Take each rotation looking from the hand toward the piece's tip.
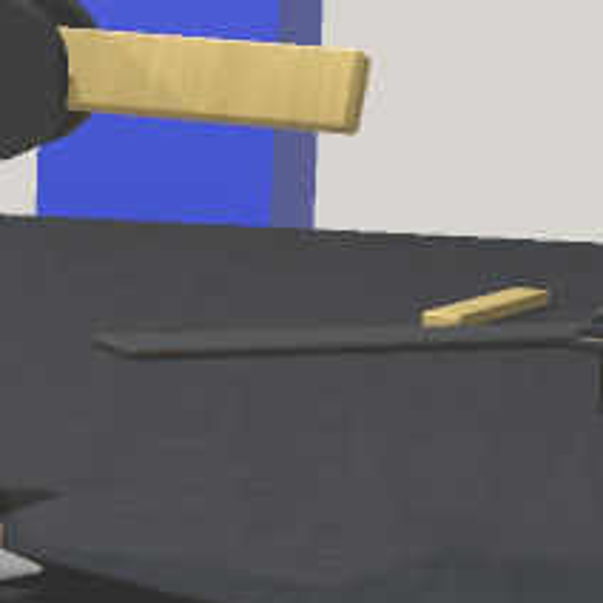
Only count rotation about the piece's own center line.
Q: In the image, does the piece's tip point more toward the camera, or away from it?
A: toward
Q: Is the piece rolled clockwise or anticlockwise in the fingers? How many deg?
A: 25 deg anticlockwise
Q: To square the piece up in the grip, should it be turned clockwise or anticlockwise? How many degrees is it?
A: 25 deg clockwise
